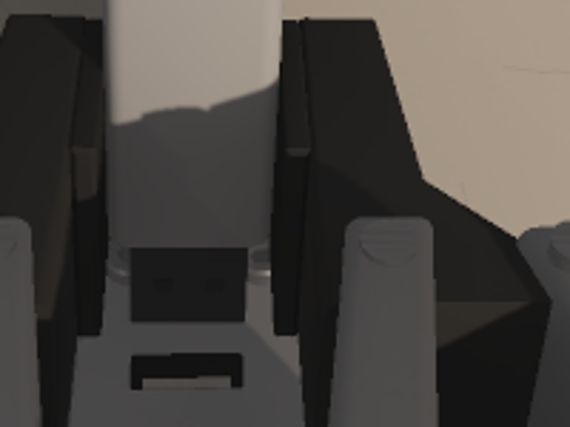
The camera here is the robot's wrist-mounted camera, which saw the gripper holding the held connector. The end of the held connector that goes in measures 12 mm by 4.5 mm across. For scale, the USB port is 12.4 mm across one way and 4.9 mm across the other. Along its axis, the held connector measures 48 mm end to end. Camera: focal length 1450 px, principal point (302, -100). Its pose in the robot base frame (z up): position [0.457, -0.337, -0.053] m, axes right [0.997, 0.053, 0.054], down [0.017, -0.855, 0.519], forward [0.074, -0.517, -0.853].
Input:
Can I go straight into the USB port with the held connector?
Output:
Yes. It's lined up and straight, so slide it straight in.
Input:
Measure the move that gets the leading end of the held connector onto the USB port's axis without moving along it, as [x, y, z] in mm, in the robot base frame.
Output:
[0.0, 0.0, 0.0]
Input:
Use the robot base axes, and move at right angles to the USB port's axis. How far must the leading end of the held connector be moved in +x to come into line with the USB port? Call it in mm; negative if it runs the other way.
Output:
0.0
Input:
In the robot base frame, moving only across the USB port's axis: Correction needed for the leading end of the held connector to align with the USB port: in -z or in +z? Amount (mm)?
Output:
0.0 mm
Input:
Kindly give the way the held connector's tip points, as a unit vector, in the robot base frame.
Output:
[0.00, -1.00, 0.00]
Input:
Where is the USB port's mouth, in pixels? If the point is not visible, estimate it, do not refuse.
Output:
(187, 371)
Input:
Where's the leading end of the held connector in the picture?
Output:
(188, 308)
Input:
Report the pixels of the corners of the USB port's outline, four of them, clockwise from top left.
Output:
(130, 353), (243, 353), (244, 389), (128, 389)
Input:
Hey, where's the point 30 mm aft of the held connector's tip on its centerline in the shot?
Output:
(192, 85)
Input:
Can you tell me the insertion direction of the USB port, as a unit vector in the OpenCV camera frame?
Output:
[-0.05, 0.85, 0.52]
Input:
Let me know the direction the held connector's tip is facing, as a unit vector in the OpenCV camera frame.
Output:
[-0.05, 0.85, 0.52]
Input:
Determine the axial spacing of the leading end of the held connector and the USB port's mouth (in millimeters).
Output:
9.7 mm
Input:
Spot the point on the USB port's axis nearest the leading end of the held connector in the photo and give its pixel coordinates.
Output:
(188, 308)
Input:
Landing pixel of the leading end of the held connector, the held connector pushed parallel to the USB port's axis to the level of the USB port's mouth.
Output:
(187, 371)
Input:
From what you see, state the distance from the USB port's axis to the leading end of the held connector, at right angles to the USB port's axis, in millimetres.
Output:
0.0 mm
